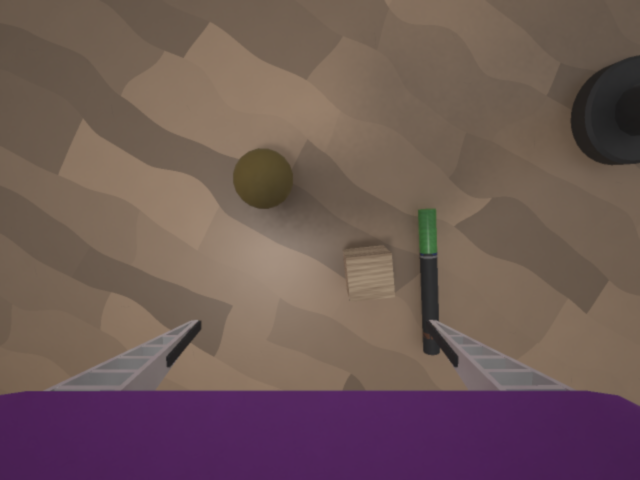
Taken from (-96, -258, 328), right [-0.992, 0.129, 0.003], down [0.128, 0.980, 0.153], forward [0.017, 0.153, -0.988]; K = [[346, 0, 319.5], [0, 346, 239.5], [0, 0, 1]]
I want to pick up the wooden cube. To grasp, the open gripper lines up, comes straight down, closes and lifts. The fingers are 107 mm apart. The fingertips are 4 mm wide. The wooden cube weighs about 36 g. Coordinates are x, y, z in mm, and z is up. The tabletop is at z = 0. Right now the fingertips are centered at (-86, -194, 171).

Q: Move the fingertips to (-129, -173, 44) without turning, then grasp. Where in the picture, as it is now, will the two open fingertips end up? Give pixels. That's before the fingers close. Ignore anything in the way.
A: (306, 281) and (432, 281)

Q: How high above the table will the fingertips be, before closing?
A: 44 mm

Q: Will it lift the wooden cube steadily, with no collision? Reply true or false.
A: false
